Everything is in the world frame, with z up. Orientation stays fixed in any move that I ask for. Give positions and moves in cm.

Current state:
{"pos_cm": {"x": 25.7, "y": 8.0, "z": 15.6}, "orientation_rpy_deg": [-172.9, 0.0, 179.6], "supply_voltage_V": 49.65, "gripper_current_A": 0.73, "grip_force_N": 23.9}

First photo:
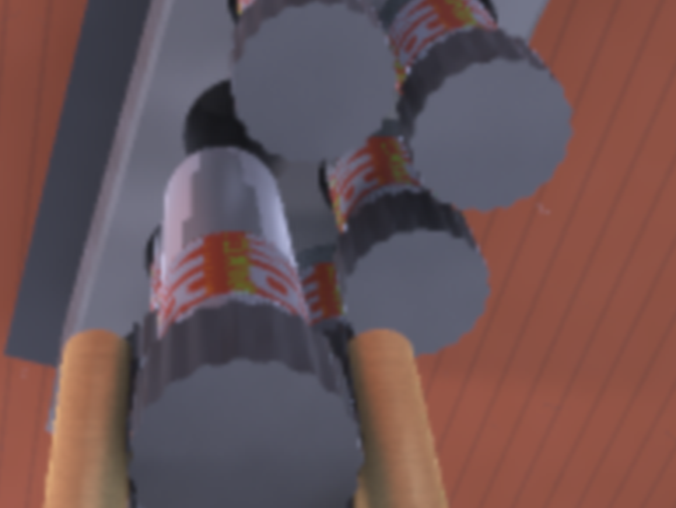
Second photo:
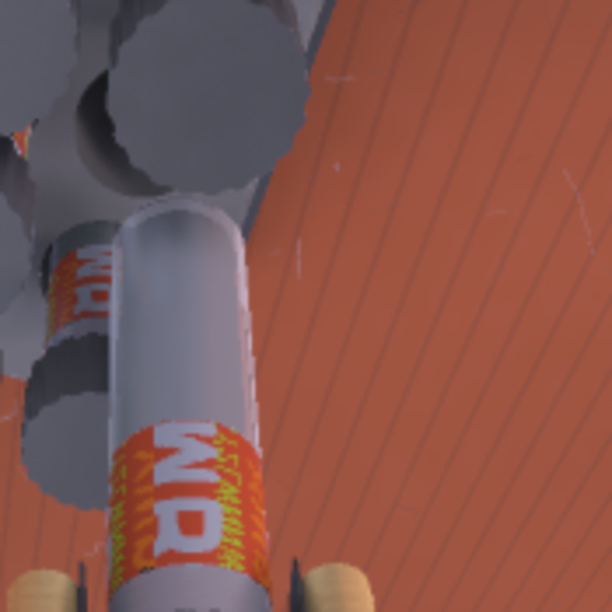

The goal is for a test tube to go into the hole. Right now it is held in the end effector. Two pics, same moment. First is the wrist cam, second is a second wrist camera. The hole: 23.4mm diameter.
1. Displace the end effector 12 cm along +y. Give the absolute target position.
{"x": 25.7, "y": 20.0, "z": 15.6}
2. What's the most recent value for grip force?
23.9 N
